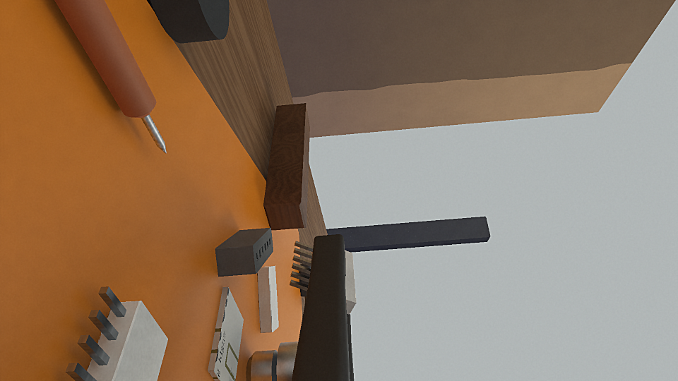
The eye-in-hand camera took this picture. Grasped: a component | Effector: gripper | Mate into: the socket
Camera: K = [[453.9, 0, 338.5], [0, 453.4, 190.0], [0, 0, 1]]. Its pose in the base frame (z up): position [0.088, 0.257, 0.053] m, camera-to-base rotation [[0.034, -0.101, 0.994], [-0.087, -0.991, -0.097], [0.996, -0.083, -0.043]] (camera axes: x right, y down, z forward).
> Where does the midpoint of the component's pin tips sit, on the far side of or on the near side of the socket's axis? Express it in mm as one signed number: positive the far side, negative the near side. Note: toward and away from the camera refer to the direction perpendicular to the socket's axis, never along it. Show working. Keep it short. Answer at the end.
Leading end at x=292, y=261, socket at x=264, y=248
Gap along the axis ≈ 11.7 mm
Pushed straight in, it lands at x=263, y=263
Its miss has a component of 1.9 px to the near side
Scale that way ≈ 0.55 px/mm
Offset = 1.9 / 0.55 = 3.5 mm
Answer: -3.5
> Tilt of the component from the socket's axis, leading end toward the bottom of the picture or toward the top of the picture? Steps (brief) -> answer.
Leading end at x=292, y=261
20 mm back along its center line: x=339, y=277
If it were straight, that would be at x=343, y=257
The difference has a component of 20.3 px toward the bottom of the picture
At about 2.57 px/mm, that's 20.3 / 2.57 = 7.9 mm
Its tail end leans asin(7.9 / 20) = 23° that way, so its leading end points toward the top of the picture
Answer: Up
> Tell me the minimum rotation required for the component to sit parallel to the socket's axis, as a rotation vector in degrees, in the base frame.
[-27, -12, 0]
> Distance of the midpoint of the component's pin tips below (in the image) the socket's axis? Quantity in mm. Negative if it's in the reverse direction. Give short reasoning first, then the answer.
Leading end at x=292, y=261, socket at x=264, y=248
Gap along the axis ≈ 11.7 mm
Pushed straight in, it lands at x=263, y=263
Its miss has a component of 15.0 px toward the bottom of the picture
Scale that way ≈ 2.55 px/mm
Offset = 15.0 / 2.55 = 5.9 mm
Answer: 5.9
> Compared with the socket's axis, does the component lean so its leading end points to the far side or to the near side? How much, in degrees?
Near side, 19°
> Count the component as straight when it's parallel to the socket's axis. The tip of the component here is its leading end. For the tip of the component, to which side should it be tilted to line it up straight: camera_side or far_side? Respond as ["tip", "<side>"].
["tip", "far_side"]
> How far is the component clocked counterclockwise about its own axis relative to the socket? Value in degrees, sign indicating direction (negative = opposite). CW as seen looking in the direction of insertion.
22
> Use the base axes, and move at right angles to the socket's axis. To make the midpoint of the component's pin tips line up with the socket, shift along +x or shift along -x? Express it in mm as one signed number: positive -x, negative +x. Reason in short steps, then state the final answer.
Move toward the bottom of the picture ≈ -5.9 mm, along [-0.23, -0.97, 0.00]
Move to the far side ≈ 3.4 mm, along [0.97, -0.23, 0.00]
x: -5.9 × -0.23 + 3.4 × 0.97 = 4.7 mm
Answer: -4.7
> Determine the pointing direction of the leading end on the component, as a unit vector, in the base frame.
[-0.20, 0.45, -0.87]
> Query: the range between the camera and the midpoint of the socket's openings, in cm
18.5 cm
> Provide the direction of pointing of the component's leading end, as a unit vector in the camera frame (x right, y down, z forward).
[-0.91, -0.36, -0.20]
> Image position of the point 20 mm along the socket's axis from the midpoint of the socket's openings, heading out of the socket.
x=313, y=244
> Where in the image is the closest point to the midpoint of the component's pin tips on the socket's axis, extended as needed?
x=293, y=246
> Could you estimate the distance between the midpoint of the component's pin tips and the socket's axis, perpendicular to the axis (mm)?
6.8 mm
